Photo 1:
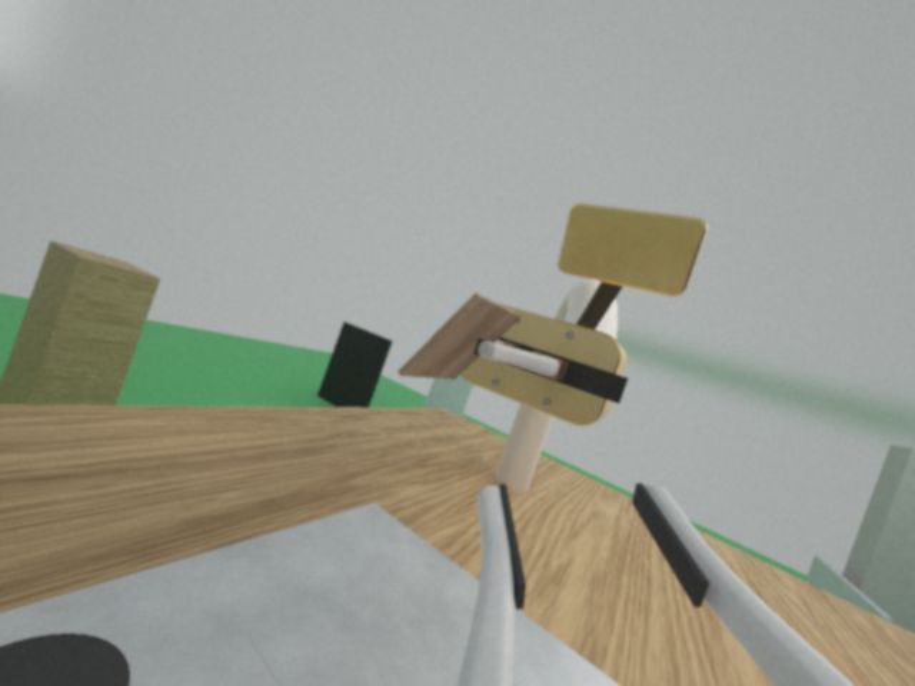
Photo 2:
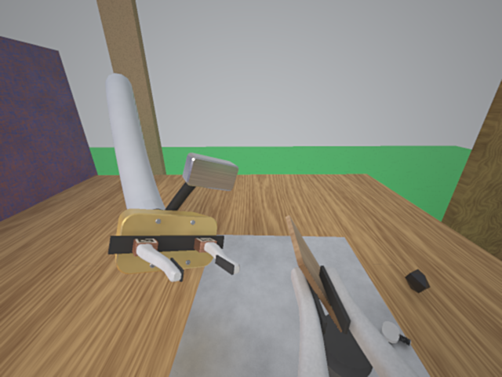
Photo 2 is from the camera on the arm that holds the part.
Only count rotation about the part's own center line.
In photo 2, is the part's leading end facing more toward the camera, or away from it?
away

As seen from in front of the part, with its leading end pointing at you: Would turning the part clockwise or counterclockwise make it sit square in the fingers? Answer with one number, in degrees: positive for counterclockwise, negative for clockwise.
+31

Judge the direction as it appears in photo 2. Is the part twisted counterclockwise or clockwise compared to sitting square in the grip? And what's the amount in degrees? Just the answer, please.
31 deg counterclockwise
